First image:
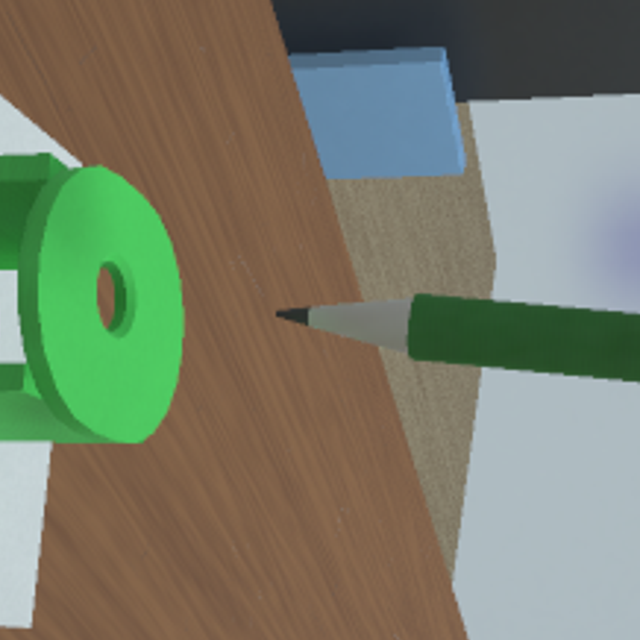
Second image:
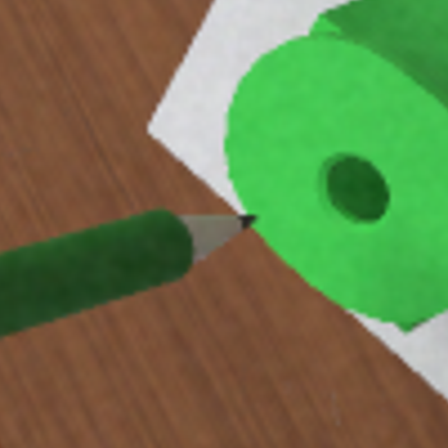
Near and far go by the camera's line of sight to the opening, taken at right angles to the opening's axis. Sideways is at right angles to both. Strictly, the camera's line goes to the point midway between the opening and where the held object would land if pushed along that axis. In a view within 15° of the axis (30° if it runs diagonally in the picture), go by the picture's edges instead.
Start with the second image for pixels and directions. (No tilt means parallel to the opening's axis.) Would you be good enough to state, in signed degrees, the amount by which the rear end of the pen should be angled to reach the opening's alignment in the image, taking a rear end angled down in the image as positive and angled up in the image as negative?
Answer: +6°
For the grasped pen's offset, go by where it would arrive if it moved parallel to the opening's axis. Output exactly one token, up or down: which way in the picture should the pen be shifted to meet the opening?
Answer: down
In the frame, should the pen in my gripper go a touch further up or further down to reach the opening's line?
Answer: down
